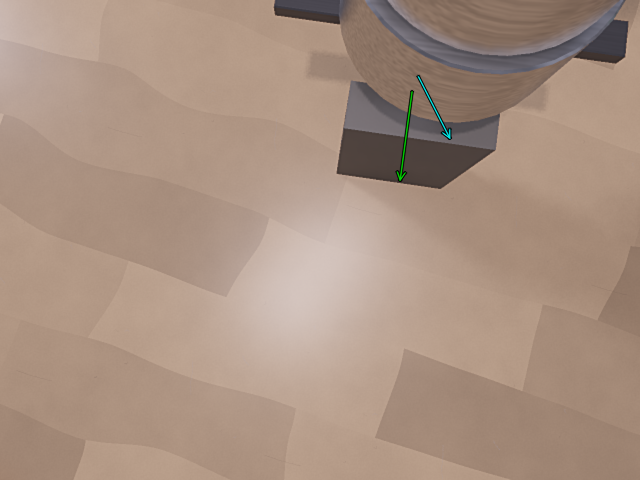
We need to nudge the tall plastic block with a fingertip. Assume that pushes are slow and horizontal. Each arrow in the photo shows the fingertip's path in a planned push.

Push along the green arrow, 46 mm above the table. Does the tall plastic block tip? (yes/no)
yes
